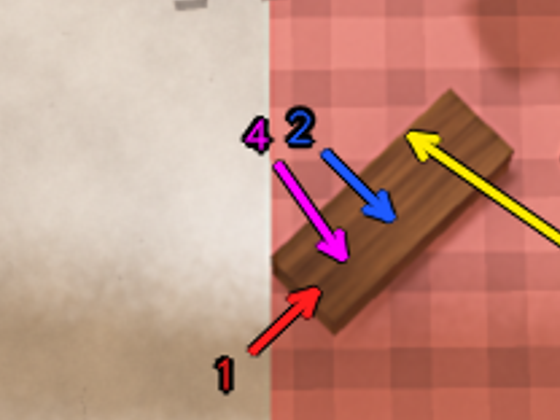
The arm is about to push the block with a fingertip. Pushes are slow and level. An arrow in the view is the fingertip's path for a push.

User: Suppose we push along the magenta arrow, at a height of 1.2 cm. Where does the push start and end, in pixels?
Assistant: From (278, 165) to (342, 256)

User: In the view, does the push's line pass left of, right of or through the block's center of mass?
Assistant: Left of it

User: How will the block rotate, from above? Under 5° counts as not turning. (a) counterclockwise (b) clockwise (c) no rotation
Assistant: a
